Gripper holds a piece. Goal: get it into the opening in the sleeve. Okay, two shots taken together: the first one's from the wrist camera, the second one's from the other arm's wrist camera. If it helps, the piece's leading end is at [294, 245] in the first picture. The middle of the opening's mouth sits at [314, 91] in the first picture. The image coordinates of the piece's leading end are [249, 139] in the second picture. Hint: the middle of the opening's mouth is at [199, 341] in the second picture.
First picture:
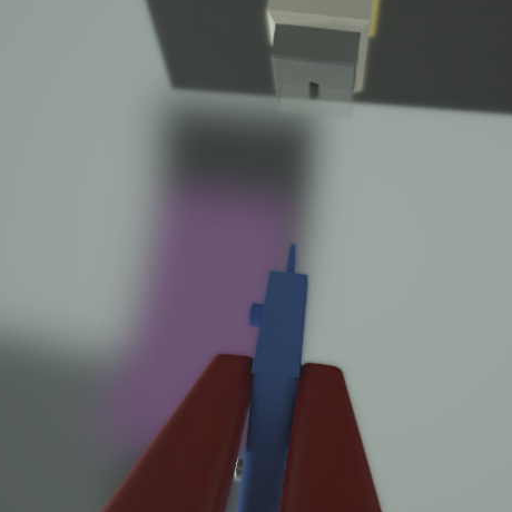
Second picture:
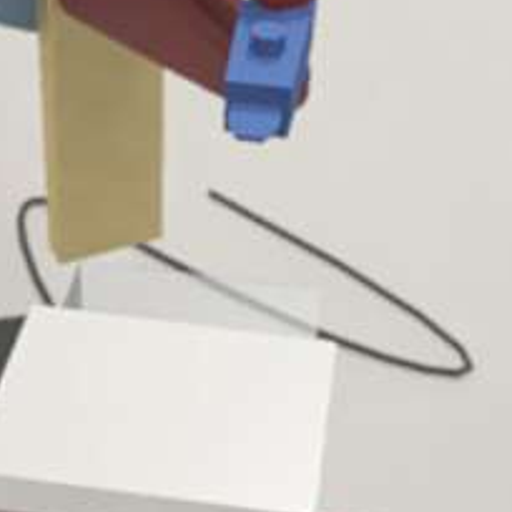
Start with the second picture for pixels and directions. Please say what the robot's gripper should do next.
It's lined up and straight, so push it straight in.
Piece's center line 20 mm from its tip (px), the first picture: [277, 372]
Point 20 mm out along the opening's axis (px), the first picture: [300, 198]
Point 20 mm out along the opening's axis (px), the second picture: [237, 189]
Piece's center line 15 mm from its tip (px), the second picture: [269, 59]
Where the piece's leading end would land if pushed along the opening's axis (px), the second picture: [198, 341]
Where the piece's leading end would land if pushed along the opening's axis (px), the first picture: [314, 91]
